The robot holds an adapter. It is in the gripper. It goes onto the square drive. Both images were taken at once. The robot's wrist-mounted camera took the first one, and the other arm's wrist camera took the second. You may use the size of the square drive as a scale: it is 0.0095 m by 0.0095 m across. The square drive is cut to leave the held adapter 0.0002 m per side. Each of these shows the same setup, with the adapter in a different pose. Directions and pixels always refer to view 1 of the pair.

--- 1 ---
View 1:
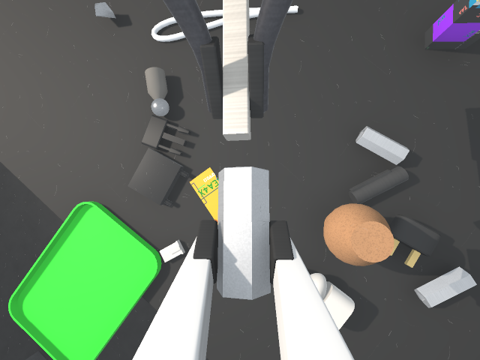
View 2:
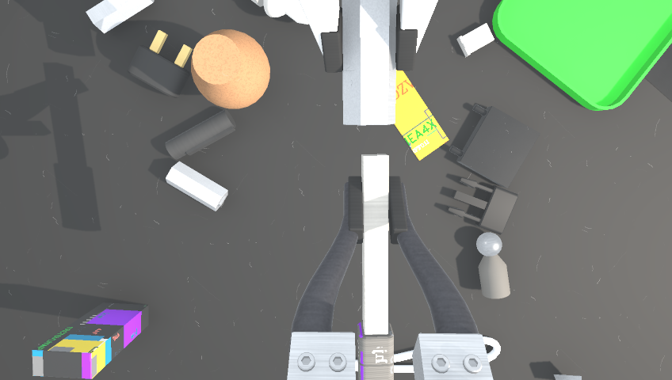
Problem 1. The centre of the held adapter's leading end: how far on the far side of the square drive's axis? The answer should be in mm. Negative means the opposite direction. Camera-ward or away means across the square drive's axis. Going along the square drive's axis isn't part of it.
10

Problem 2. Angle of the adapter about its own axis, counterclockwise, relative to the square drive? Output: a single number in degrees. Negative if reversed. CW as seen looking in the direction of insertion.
-24

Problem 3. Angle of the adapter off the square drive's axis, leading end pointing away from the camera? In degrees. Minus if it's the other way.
3

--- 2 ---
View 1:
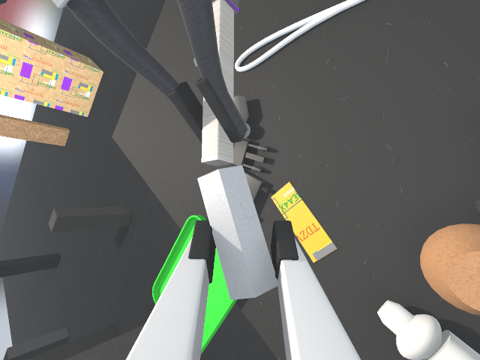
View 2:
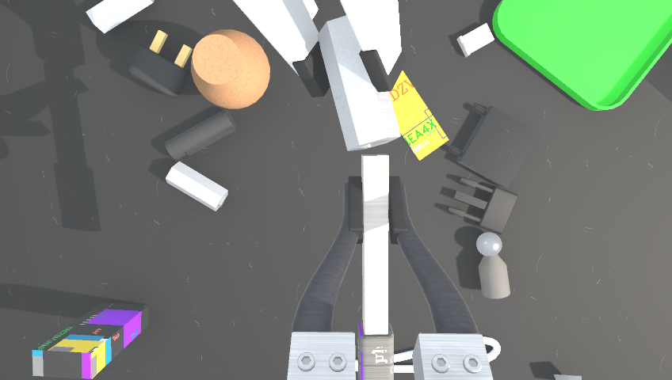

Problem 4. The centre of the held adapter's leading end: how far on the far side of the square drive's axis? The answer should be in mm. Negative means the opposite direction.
2

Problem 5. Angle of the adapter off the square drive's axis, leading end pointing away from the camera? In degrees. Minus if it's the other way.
2

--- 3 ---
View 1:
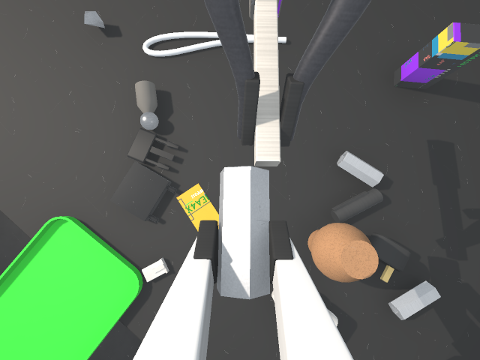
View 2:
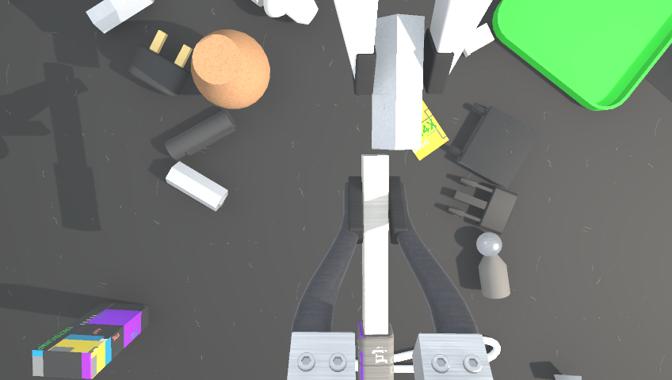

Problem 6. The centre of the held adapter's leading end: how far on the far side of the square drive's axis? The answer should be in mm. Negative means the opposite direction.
4

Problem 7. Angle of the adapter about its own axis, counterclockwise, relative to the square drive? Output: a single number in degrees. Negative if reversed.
-12

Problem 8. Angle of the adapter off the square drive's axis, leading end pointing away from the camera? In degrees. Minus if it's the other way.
1

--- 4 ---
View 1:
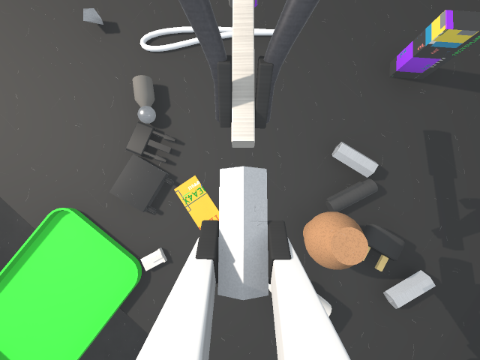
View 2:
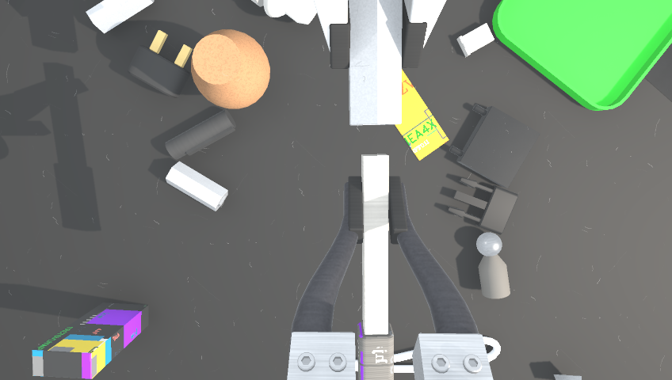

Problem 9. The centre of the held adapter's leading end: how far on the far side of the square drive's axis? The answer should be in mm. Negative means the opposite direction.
0

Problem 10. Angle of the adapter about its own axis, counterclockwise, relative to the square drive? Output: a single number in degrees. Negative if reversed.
0

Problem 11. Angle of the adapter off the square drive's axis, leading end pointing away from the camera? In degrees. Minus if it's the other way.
0

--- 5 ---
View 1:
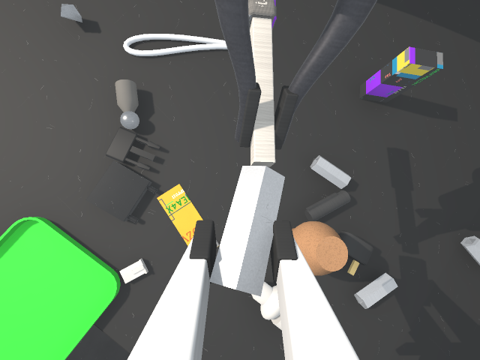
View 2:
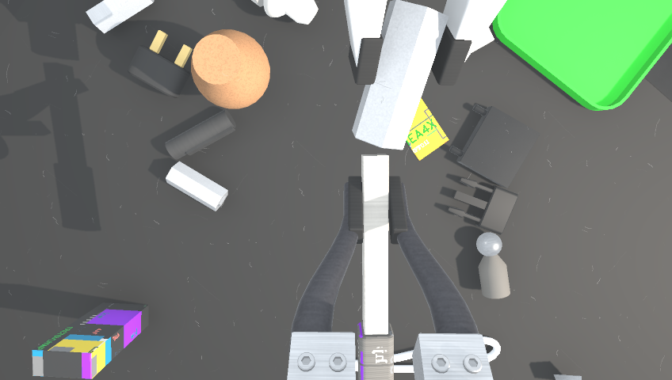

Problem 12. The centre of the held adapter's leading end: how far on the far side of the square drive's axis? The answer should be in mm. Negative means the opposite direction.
-1

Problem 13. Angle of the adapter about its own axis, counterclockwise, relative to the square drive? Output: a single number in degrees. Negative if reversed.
5

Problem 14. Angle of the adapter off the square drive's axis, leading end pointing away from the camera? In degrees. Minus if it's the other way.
16

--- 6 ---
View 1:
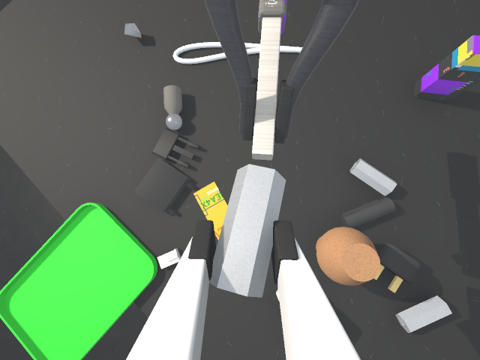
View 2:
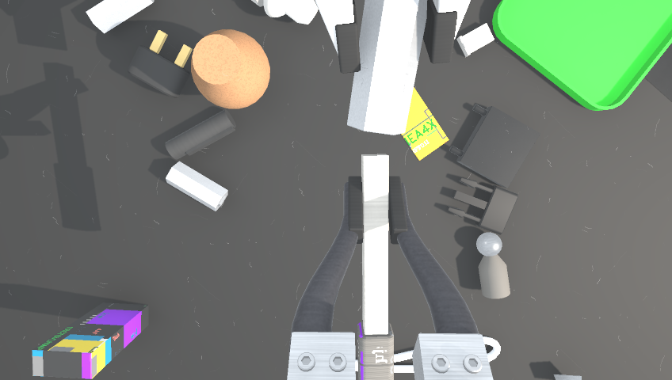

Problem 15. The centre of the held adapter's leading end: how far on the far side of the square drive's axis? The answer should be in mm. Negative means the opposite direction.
-7

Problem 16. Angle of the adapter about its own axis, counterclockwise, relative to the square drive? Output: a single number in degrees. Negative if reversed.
-29

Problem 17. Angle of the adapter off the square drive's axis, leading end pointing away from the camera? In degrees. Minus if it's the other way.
8
